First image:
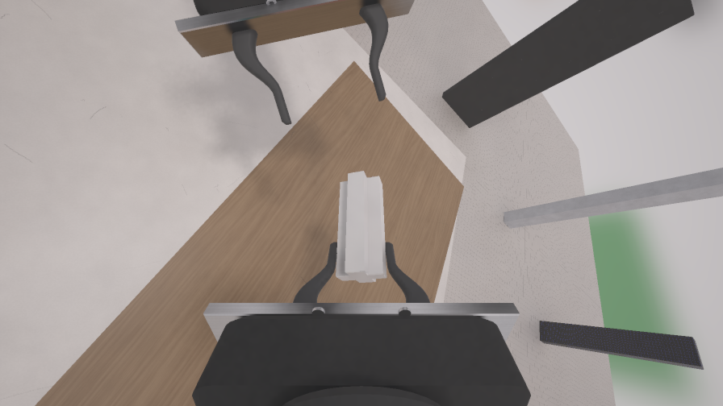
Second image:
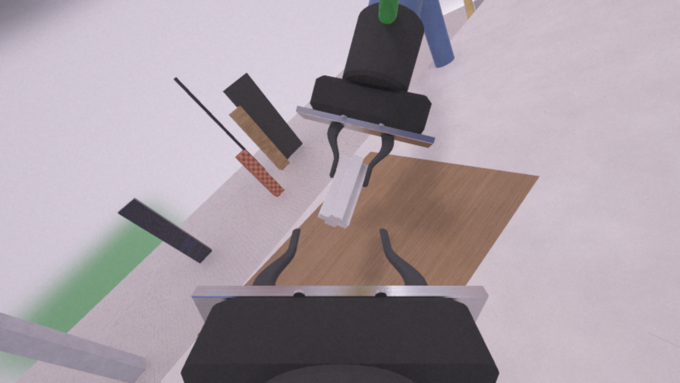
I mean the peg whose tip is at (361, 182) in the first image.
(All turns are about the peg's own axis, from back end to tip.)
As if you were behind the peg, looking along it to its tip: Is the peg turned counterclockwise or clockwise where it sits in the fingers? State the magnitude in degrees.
Counterclockwise, 16°
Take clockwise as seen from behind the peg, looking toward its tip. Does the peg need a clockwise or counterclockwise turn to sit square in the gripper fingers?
Clockwise
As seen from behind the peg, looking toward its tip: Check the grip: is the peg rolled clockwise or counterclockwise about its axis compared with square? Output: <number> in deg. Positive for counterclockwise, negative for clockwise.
16
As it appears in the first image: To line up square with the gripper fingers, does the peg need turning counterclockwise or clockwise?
Clockwise
